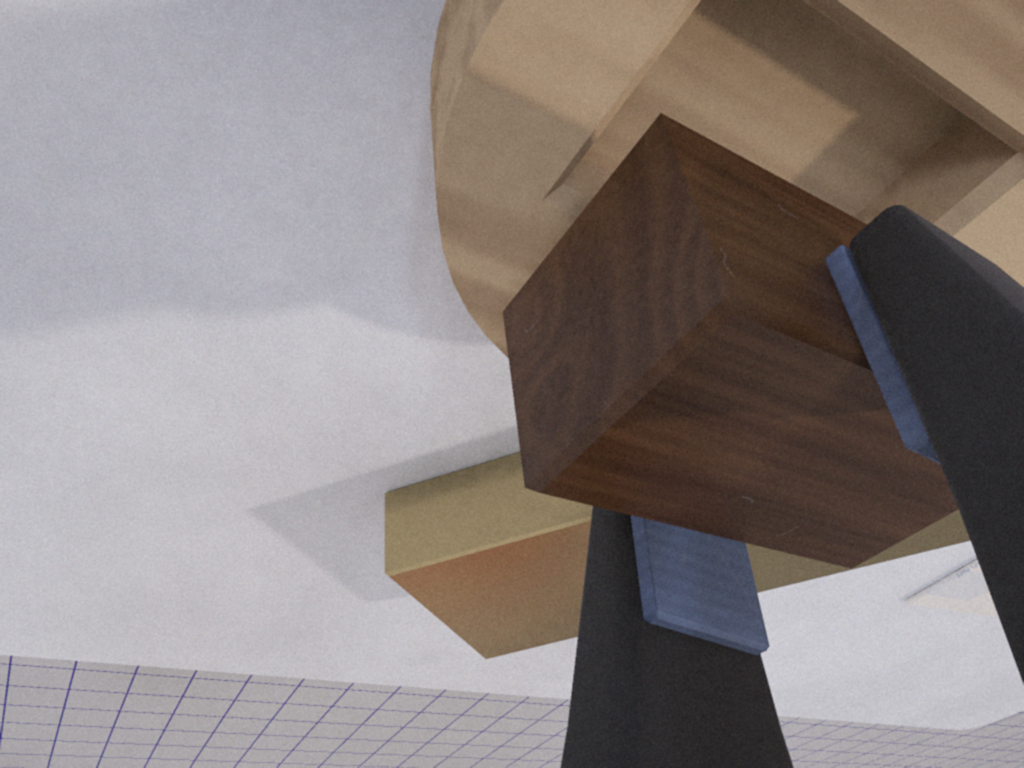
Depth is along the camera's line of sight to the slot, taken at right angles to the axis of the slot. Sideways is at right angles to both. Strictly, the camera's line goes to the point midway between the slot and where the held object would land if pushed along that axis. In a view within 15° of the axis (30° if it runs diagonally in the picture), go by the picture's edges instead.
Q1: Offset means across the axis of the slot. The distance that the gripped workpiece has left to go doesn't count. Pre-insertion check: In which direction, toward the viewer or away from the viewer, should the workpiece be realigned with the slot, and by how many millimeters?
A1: Toward the viewer, 1.1 mm
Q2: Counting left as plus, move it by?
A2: -11.4 mm
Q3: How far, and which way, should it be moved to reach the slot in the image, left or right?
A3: 11.4 mm right
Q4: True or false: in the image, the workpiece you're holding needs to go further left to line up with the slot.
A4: False
